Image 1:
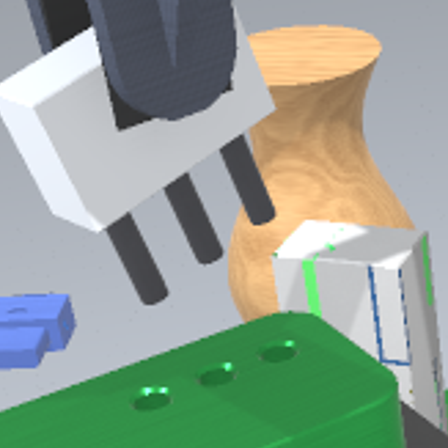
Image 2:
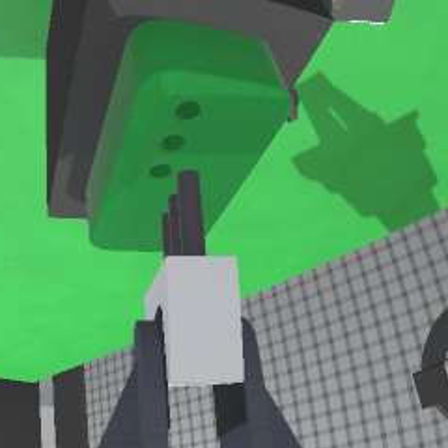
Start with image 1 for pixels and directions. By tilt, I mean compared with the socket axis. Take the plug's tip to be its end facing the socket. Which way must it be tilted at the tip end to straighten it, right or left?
left
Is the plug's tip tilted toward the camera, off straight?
No.
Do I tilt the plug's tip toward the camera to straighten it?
Yes.
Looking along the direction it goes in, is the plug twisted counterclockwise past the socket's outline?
Yes.
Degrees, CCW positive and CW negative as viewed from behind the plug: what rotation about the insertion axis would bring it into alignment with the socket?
-10°
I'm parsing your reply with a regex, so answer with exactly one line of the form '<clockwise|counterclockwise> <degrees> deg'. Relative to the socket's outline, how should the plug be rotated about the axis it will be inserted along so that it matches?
clockwise 10 deg
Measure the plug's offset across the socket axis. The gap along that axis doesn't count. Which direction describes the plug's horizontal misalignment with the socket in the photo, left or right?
Right
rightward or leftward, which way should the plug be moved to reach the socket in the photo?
leftward
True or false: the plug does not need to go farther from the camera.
True
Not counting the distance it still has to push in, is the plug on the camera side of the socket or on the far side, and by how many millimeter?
On the far side, 5 mm.
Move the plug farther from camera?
No
